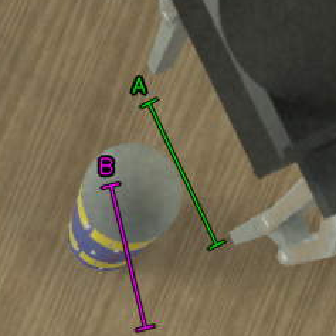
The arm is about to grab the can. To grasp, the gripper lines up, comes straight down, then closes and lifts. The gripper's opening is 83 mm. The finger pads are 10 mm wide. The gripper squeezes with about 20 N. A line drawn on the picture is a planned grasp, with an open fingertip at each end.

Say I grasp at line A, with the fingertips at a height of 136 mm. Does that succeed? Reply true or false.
false
